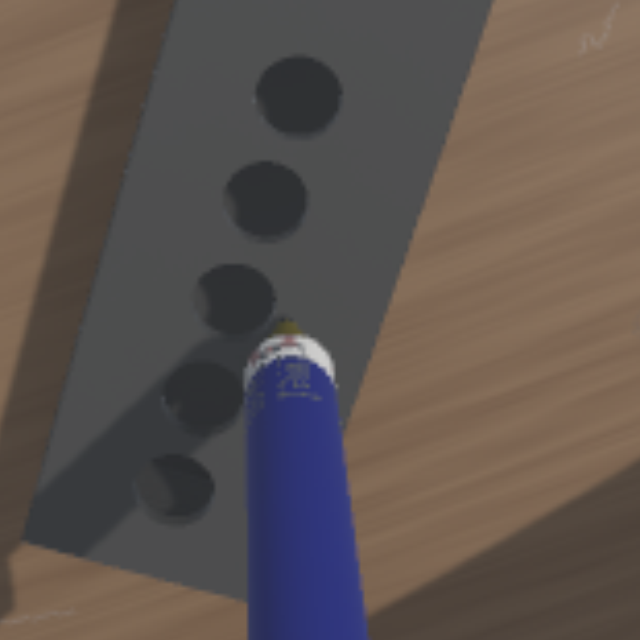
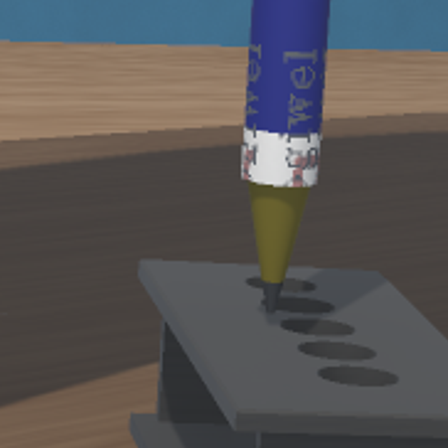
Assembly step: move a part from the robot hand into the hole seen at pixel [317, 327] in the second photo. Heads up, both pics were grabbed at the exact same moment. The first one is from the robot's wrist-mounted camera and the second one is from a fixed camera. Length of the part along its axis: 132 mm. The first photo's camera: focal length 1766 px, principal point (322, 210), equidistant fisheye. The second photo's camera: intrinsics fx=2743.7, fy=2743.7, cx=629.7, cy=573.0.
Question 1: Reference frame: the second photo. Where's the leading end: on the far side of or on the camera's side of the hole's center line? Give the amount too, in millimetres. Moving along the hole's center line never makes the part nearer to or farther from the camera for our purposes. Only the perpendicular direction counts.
camera's side, 1.7 mm
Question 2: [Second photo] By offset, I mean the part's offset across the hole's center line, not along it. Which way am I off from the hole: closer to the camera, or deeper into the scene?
Closer to the camera.
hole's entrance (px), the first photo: (233, 303)
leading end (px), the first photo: (285, 319)
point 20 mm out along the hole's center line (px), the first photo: (230, 367)
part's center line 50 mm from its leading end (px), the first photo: (298, 502)
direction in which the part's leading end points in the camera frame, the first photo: [-0.04, -0.29, 0.96]
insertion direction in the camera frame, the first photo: [-0.03, -0.31, 0.95]
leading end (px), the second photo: (270, 313)
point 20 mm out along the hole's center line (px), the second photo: (328, 178)
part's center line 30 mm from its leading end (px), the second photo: (285, 86)
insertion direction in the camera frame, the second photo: [-0.11, 0.95, 0.29]
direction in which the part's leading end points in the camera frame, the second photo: [-0.11, 0.94, 0.31]
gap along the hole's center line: 1.7 mm
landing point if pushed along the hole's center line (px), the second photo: (269, 325)
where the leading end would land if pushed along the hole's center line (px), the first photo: (285, 314)
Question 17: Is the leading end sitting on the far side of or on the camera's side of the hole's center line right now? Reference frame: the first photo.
far side
